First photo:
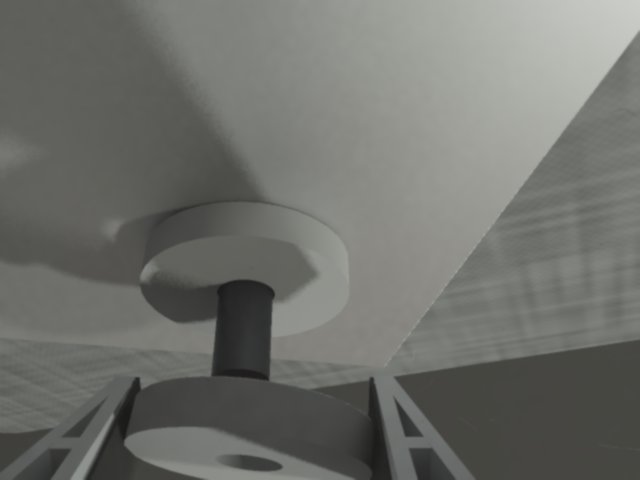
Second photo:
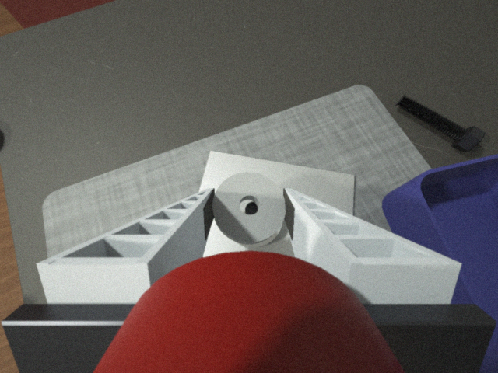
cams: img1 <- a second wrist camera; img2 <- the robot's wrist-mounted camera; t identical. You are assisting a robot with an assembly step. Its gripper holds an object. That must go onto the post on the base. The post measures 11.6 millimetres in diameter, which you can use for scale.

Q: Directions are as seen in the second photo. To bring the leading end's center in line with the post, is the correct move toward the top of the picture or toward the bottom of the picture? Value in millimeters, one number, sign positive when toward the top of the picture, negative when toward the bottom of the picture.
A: 1.7
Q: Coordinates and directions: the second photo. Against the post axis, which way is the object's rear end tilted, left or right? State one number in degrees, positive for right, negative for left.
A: 6
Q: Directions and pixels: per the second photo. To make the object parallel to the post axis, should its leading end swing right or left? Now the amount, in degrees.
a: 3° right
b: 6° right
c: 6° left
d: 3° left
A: b
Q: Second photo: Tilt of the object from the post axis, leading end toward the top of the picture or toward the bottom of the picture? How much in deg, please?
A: down, 2°
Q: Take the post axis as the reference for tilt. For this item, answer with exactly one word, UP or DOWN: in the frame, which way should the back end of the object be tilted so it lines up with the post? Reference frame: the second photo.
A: DOWN
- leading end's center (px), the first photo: (255, 418)
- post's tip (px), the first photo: (240, 380)
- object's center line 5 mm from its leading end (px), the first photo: (251, 445)
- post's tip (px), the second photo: (253, 209)
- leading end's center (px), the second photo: (248, 209)
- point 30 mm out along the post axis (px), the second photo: (254, 195)
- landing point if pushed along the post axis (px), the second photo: (248, 212)
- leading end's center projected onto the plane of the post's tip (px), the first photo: (257, 376)
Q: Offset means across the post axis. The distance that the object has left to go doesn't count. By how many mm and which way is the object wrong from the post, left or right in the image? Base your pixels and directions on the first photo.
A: 3.4 mm right
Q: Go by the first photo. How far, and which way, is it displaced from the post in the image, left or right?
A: 3.4 mm right
